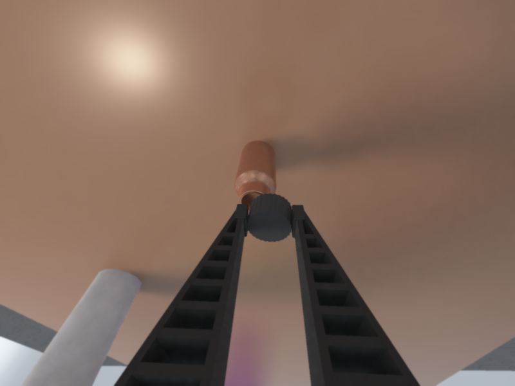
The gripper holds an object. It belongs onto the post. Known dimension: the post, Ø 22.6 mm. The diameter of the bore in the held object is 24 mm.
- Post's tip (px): (253, 202)
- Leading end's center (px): (271, 209)
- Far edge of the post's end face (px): (253, 212)
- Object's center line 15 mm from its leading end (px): (269, 224)
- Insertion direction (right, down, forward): [0.04, -0.63, 0.78]
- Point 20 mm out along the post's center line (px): (251, 222)
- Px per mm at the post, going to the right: 1.3
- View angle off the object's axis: 44°
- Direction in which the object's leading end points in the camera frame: [0.12, -0.63, 0.77]
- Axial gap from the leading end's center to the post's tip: 7.1 mm
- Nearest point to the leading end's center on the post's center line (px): (252, 209)
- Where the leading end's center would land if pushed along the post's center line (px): (271, 202)
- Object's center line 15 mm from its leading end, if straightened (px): (270, 224)

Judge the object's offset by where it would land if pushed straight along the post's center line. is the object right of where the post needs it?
yes

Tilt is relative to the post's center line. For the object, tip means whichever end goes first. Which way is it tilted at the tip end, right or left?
right

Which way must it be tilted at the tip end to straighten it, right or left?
left
